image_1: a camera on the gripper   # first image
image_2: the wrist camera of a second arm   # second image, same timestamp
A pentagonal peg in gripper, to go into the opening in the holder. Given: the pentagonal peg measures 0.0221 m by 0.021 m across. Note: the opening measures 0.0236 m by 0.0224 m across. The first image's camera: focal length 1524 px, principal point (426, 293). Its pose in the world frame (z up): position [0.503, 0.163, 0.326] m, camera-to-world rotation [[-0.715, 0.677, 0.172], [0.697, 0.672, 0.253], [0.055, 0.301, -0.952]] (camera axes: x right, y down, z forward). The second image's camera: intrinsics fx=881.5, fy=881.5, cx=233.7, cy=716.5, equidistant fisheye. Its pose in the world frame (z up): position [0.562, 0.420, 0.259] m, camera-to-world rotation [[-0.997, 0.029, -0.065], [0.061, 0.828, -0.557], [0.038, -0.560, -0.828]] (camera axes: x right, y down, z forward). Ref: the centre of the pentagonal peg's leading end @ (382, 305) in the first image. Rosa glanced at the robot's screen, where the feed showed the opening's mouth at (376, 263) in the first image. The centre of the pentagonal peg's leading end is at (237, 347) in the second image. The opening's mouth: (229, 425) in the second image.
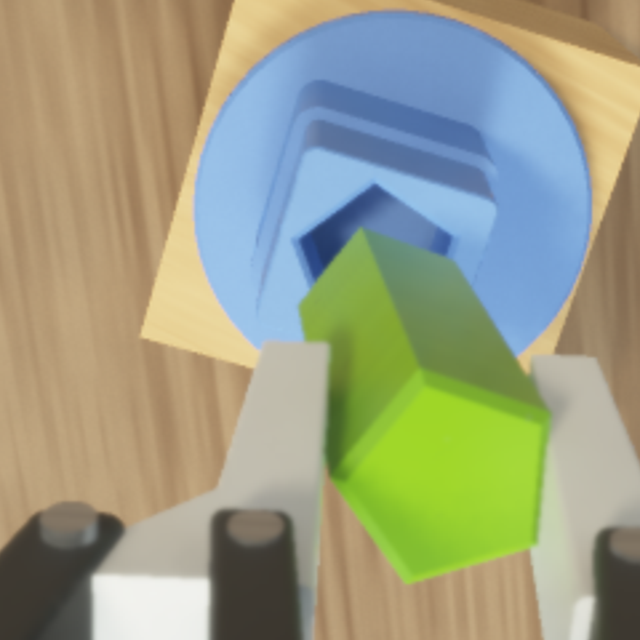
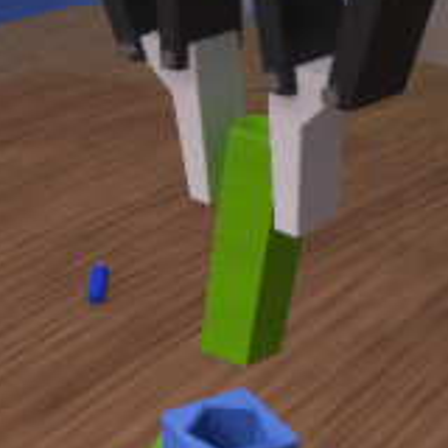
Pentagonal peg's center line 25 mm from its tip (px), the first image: (403, 359)
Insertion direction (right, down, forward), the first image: [-0.06, -0.30, 0.95]
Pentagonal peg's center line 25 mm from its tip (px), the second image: (250, 268)
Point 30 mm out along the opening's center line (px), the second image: (233, 338)
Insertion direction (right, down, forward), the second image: [-0.04, 0.56, 0.83]
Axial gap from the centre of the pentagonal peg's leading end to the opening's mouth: 26.4 mm
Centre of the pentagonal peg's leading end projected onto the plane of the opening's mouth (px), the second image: (234, 423)
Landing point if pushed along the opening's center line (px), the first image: (377, 251)

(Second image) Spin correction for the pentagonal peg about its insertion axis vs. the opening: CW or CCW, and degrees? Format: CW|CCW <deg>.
CW 14

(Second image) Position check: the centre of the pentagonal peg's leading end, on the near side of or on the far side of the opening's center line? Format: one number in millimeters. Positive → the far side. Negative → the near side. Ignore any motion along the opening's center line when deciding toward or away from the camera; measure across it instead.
+1.3

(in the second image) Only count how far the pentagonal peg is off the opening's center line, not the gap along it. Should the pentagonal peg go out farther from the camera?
No

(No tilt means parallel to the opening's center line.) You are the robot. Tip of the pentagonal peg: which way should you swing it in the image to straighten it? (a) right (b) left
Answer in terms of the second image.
a

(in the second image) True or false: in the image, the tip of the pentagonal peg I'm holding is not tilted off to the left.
False

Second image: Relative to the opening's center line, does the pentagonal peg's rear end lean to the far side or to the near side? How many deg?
Near side, 1 degree

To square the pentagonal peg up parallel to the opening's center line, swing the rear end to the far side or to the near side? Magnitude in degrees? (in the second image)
Far side, 1 degree
